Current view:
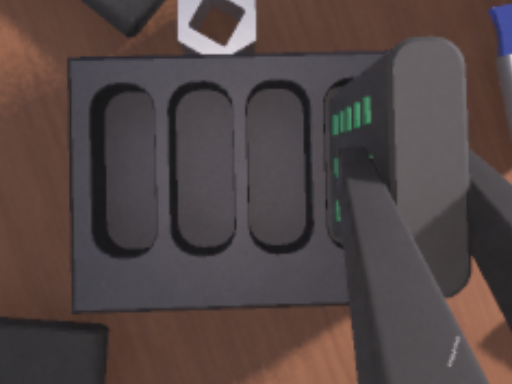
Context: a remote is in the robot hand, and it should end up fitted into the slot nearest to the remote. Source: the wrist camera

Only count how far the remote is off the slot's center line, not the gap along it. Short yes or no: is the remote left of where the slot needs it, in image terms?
Yes
